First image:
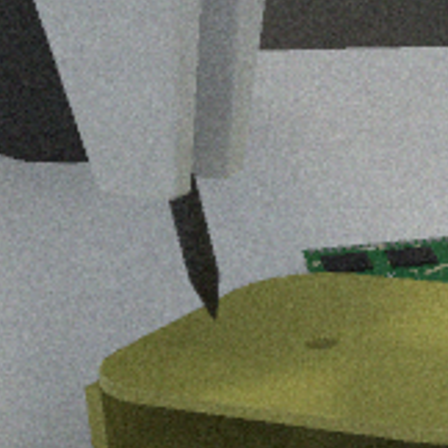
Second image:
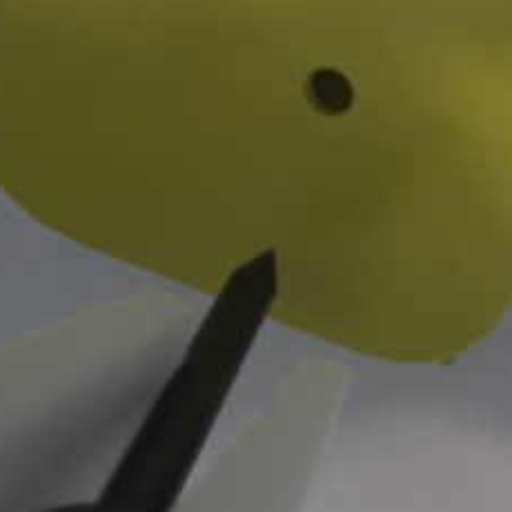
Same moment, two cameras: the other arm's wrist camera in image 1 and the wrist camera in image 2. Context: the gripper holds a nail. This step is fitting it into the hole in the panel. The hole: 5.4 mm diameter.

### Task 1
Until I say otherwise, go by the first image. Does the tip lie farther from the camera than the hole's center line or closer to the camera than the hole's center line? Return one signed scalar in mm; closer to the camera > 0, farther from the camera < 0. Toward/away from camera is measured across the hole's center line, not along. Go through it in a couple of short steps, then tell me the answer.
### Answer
The first image: tip at [215, 318], hole at [321, 343]
The second image: tip at [271, 251], hole at [328, 92]
Let g be the gap along the axis, d the offset away from the first image's camera, and s the offset to the right in the first image
s ≈ -16.7 mm
In the first image it looks 5.4 mm out along the axis: 0.95 g + 0.31 d + 0.01 s = 5.4
In the second image it looks 15.6 mm out along the axis: 0.4 g + 0.86 d - 0.32 s = 15.6
Solving: g = 2.3 mm, d = 10.8 mm
Answer: -10.8
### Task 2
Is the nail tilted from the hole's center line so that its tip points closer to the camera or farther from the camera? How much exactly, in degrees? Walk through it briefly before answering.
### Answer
Tip at [215, 318]
20 mm back along its center line: [186, 206]
If it were straight, that would be at [203, 199]
The difference has a component of 3.3 px closer to the camera
At about 1.49 px/mm, that's 3.3 / 1.49 = 2.2 mm
Its tail end leans asin(2.2 / 20) = 6° that way, so its tip points farther from the camera
Answer: farther, 6°
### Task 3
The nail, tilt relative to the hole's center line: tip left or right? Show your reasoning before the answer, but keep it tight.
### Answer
Tip at [215, 318]
20 mm back along its center line: [186, 206]
If it were straight, that would be at [203, 199]
The difference has a component of 17.1 px left
At about 6.37 px/mm, that's 17.1 / 6.37 = 2.7 mm
Its tail end leans asin(2.7 / 20) = 8° that way, so its tip points right
Answer: right
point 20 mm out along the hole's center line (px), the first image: [312, 222]
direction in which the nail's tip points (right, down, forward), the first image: [0.16, 0.87, 0.47]
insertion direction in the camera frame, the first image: [0.04, 0.93, 0.36]
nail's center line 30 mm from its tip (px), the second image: [179, 423]
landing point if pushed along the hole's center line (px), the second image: [279, 244]
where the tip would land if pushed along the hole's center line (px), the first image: [216, 331]
